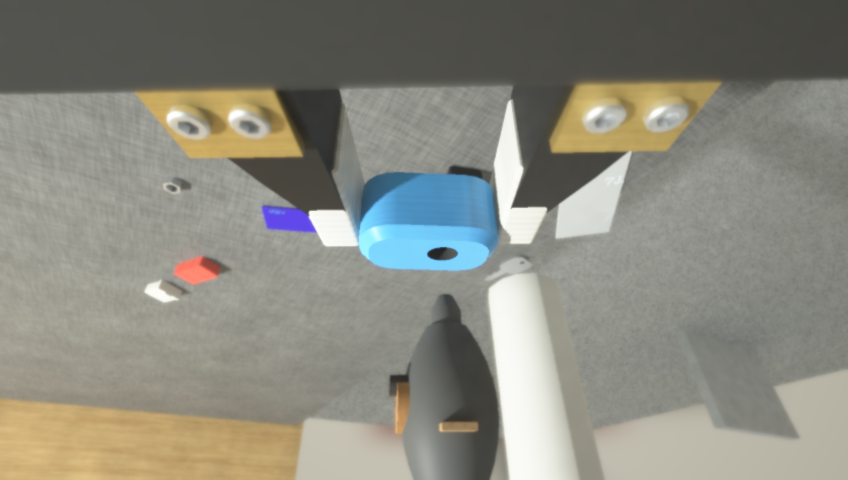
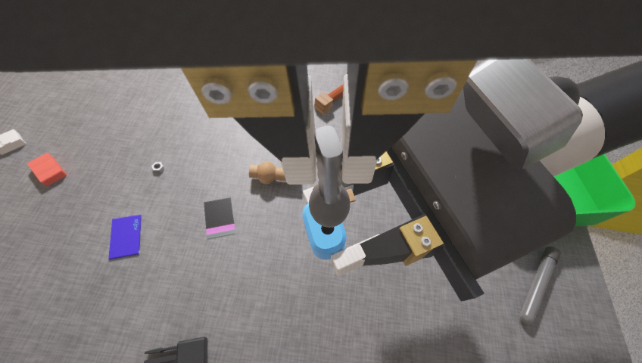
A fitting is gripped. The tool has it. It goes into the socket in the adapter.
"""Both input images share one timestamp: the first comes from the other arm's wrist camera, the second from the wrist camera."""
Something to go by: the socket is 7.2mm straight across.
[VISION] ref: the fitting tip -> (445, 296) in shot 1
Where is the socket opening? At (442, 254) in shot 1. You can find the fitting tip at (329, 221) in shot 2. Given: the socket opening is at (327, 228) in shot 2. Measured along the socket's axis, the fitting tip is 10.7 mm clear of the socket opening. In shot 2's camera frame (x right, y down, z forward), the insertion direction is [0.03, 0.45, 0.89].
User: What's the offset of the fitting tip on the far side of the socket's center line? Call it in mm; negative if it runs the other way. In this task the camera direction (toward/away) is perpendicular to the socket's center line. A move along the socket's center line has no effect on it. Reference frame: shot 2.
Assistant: 0.2

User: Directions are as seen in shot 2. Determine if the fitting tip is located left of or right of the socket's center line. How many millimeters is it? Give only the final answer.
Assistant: 1.2 mm right

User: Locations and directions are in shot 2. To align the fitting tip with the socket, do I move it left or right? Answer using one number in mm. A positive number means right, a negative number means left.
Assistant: -1.2
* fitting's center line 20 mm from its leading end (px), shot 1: (448, 395)
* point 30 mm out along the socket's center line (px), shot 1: (447, 392)
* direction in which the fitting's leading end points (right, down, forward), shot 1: [-0.01, -0.88, 0.47]
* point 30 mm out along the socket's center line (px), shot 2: (326, 208)
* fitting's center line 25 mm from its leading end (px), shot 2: (329, 202)
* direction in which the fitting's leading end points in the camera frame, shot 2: [0.03, 0.45, 0.89]
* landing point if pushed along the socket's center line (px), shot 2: (329, 227)
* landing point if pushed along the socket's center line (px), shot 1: (443, 251)
